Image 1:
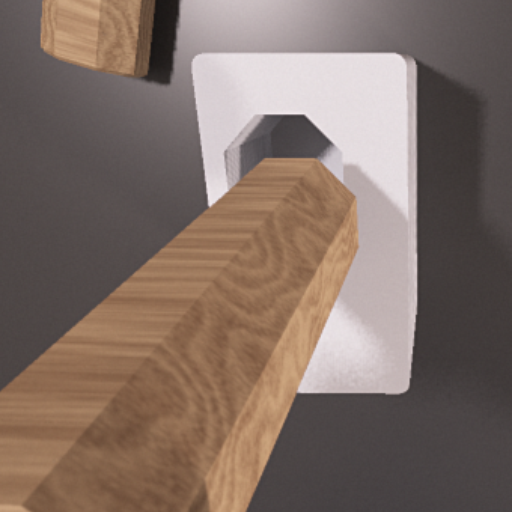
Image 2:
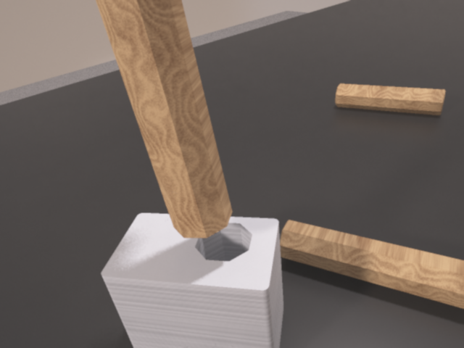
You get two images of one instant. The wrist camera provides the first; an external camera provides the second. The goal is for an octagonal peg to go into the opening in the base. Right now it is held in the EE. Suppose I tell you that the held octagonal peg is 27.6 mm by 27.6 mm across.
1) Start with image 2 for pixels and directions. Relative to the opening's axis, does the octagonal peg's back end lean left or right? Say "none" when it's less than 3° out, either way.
Left

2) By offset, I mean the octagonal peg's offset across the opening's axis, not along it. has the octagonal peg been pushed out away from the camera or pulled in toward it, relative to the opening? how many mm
pulled in toward the camera, 3.1 mm

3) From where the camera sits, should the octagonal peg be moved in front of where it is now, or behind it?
behind

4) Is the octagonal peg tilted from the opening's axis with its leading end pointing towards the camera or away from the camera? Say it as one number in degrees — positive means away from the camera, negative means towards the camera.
-4

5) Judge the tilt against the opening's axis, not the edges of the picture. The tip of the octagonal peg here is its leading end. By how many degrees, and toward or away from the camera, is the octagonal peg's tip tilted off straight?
4 degrees, toward the camera.
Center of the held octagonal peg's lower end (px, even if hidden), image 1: [298, 220]
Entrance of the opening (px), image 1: [284, 178]
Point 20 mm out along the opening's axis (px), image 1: [267, 191]
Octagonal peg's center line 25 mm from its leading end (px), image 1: [272, 256]
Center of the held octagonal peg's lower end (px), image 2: [203, 221]
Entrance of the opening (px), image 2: [223, 240]
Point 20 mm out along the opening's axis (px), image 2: [218, 211]
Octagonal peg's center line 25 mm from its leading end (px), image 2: [191, 178]
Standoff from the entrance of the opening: 18.0 mm
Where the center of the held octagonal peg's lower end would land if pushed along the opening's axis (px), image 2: [209, 247]
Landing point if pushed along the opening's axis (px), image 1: [310, 206]
